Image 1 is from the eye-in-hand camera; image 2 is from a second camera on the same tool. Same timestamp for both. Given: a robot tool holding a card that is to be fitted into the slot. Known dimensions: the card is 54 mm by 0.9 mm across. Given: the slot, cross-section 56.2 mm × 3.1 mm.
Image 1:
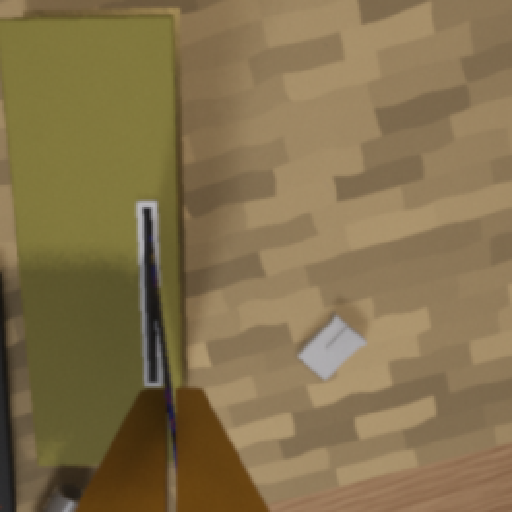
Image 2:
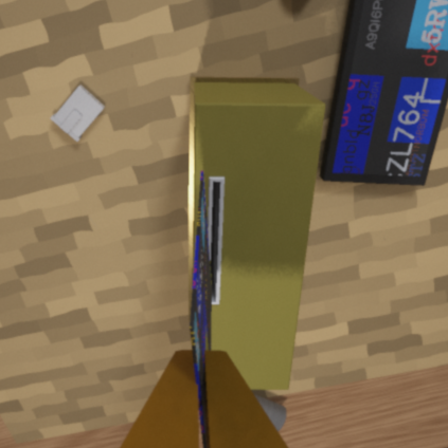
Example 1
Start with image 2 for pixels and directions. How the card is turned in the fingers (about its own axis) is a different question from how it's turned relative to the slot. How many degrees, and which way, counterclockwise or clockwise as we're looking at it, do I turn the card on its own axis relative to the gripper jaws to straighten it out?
5 degrees clockwise
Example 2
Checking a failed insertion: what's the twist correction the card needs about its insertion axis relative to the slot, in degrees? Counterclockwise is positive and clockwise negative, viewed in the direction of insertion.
-5°
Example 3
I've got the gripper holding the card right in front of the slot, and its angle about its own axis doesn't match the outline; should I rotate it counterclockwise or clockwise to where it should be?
Rotate it 5° clockwise.
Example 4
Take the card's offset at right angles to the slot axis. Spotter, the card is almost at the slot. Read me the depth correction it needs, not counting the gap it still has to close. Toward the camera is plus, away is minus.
-7.8 mm
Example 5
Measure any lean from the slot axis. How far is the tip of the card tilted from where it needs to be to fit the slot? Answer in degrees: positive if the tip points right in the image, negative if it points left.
+3°
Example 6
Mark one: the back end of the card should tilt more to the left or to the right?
right
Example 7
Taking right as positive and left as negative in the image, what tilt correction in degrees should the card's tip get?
-3°
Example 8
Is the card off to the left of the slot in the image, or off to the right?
It's off to the left.
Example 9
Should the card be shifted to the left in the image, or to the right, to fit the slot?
It should be shifted to the right.
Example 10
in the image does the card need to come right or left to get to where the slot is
right
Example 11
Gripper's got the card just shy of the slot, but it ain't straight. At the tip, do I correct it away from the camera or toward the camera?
Away
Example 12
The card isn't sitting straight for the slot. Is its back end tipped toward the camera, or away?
Away
